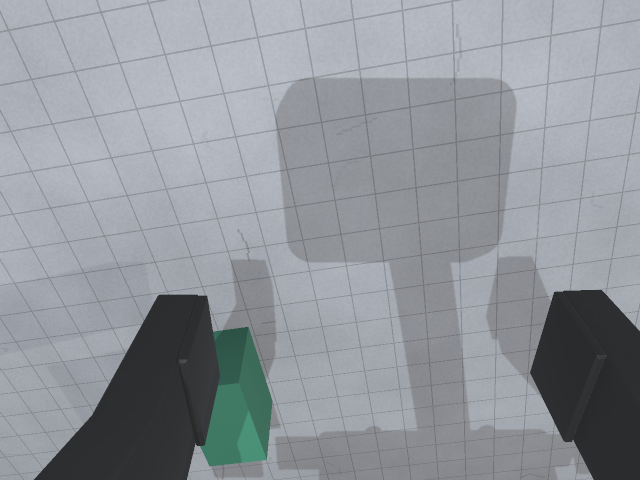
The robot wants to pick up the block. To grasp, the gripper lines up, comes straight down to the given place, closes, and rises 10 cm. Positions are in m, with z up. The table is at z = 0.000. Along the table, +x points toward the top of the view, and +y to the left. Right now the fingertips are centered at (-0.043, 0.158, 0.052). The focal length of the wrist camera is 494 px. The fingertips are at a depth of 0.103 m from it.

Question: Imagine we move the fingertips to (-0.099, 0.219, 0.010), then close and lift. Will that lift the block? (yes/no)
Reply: yes
